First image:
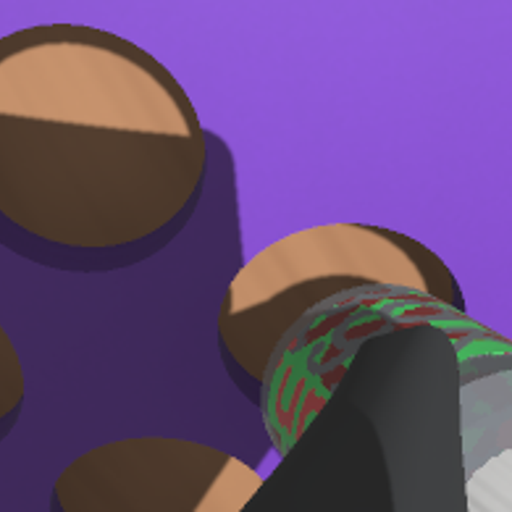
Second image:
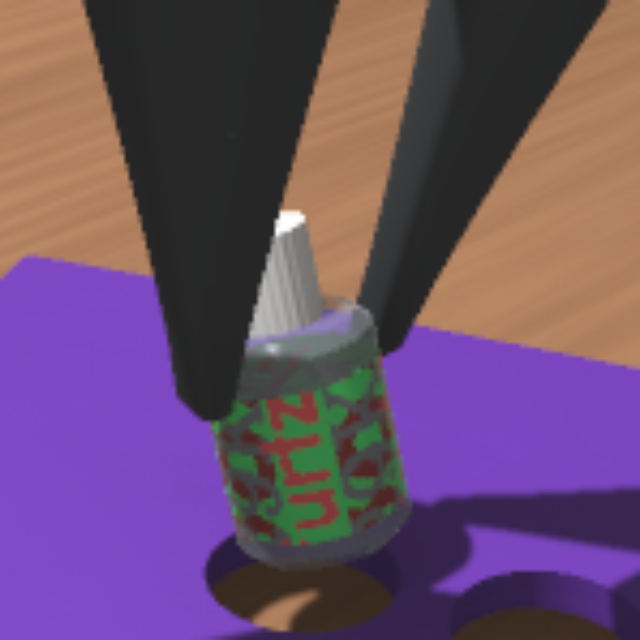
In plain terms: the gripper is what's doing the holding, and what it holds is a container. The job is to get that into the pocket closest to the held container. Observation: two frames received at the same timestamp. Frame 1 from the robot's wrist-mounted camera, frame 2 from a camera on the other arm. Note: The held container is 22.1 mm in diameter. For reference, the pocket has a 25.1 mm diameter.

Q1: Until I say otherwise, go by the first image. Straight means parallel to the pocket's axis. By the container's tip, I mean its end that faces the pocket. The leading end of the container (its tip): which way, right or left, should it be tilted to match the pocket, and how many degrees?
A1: Right, 15°
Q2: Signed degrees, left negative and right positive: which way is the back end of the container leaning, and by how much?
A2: +15°
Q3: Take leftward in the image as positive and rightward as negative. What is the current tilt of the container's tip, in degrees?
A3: 15°
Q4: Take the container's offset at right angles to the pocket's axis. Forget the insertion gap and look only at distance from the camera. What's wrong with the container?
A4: Too far from the camera.
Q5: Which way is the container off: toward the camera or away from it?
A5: Away from the camera, 4 mm.
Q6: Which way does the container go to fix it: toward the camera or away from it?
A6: Toward the camera, 4 mm.
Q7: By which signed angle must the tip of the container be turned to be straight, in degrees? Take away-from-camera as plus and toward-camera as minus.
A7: -7°
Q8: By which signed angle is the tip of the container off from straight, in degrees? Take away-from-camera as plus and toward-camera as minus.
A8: +7°
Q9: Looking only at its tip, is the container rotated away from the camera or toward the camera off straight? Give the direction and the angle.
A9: Away from the camera, 7°
